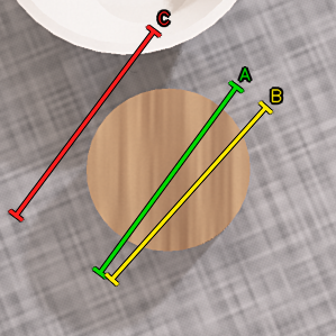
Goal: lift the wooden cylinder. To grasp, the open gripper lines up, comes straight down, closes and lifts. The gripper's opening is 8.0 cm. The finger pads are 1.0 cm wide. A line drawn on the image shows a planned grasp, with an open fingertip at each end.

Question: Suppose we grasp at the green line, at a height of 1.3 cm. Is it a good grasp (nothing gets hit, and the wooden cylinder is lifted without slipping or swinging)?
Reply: Yes.
